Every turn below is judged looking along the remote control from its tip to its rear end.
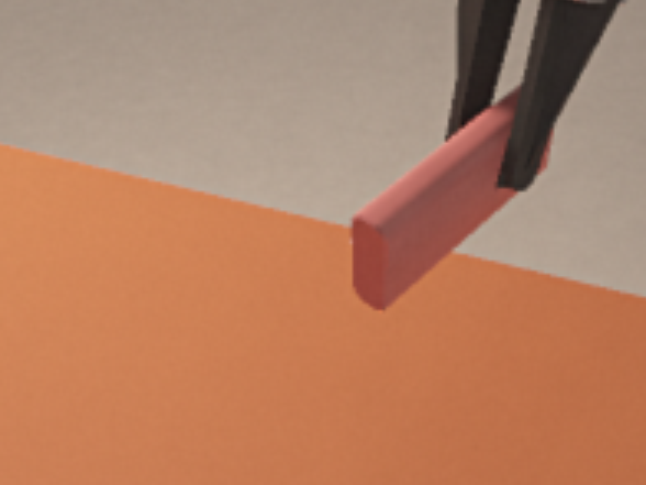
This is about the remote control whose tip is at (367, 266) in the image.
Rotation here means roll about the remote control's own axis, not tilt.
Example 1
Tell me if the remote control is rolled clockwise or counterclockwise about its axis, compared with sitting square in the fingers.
clockwise

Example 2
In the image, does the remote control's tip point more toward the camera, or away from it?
toward
